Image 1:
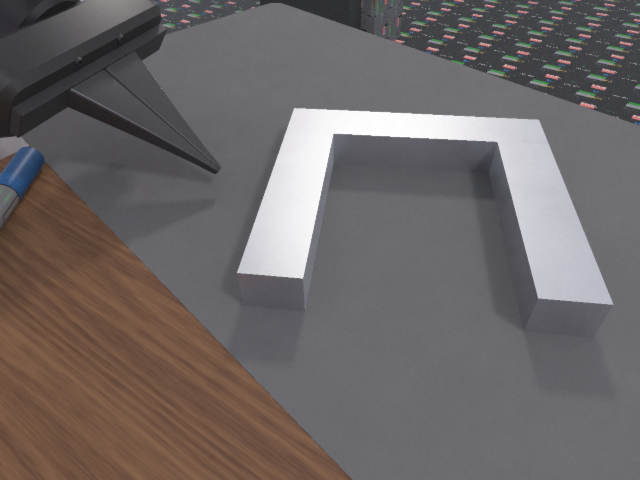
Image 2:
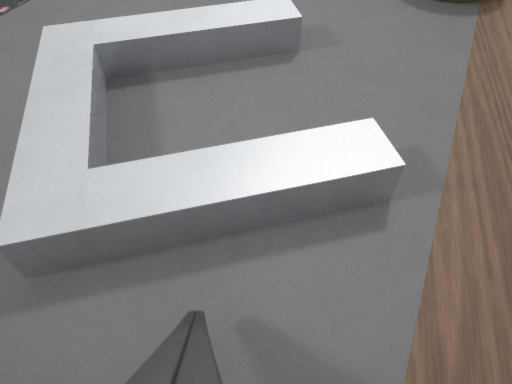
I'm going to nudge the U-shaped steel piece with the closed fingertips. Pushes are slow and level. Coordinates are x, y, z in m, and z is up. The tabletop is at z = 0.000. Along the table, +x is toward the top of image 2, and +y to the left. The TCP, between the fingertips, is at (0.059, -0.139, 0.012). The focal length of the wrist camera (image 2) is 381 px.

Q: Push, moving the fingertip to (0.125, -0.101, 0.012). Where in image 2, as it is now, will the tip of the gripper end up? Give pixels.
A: (125, 168)

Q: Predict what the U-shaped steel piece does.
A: It slides, and turns clockwise by about 10° (seen from above).
